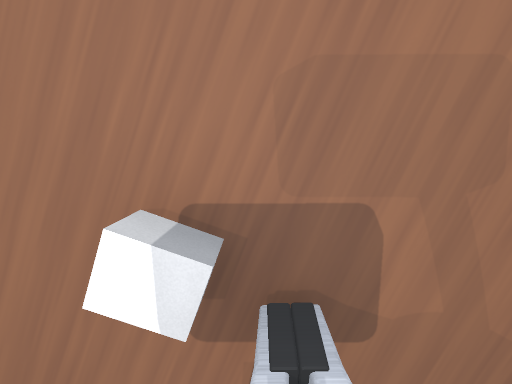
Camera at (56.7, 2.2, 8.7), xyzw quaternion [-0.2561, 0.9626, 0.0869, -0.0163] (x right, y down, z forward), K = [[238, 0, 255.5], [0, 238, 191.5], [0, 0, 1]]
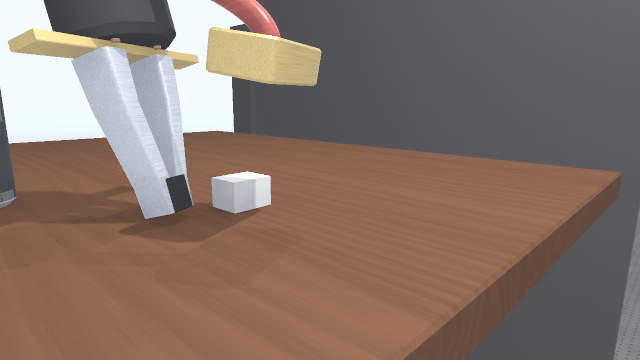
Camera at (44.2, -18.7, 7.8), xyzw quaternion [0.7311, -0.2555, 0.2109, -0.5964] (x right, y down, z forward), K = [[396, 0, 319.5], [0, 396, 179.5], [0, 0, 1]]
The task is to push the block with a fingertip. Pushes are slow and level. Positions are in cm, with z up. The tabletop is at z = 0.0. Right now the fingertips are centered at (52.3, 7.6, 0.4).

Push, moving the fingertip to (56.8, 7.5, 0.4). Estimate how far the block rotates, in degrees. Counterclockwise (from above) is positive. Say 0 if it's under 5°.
0
